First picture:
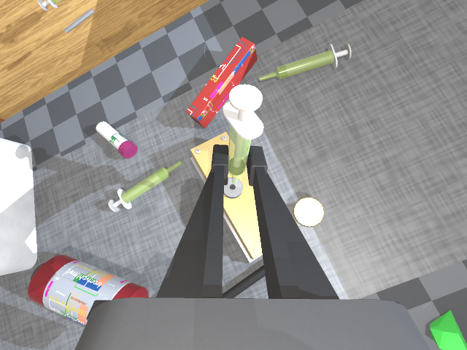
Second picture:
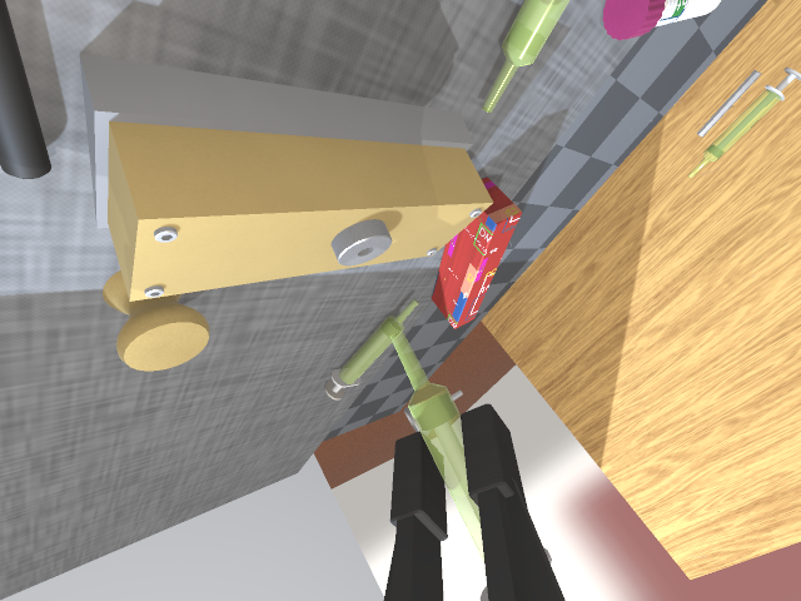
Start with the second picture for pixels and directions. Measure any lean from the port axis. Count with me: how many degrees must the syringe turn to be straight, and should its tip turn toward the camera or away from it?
8 degrees, away from the camera.

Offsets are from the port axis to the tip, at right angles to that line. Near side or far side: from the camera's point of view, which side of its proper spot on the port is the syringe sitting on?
Near side

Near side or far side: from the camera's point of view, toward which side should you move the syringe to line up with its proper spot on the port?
Far side

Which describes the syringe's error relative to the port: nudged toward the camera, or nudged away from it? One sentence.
It's nudged toward the camera.

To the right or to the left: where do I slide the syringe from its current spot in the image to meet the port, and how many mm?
To the right, 1.5 mm

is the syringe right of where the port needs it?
no

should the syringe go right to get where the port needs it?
yes

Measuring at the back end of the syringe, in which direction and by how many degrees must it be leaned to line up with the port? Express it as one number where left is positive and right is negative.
+3°
